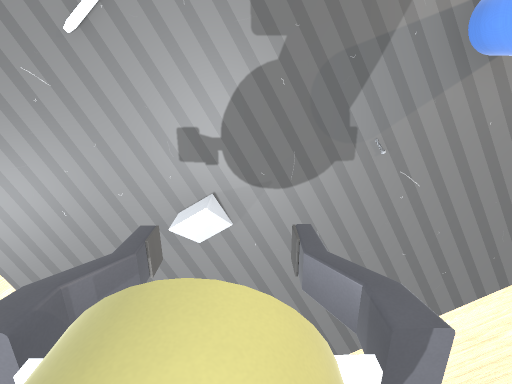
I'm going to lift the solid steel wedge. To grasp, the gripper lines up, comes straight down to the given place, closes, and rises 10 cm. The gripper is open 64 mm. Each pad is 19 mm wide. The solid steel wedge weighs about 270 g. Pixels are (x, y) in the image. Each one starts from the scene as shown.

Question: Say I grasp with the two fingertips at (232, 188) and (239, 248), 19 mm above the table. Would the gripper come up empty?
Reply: Yes.

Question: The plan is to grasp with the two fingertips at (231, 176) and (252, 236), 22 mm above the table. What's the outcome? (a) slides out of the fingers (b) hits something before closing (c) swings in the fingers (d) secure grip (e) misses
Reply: e

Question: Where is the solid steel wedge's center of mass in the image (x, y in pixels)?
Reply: (200, 219)
